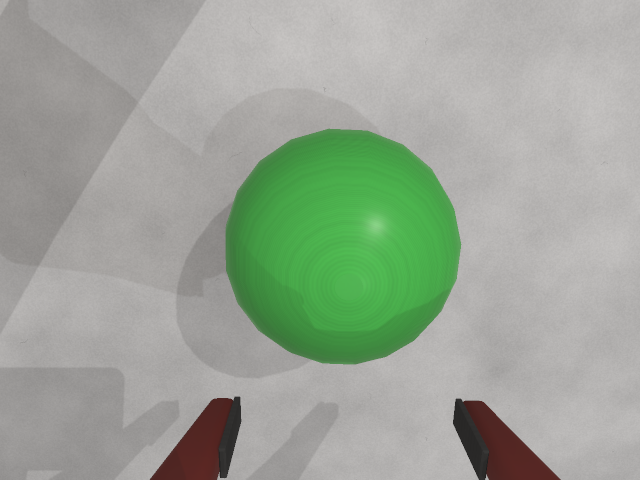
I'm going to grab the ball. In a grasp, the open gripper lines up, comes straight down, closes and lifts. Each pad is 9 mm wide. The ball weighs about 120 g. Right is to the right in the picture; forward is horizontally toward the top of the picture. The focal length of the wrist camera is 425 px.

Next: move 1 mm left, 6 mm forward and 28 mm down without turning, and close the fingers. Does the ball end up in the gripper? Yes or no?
No
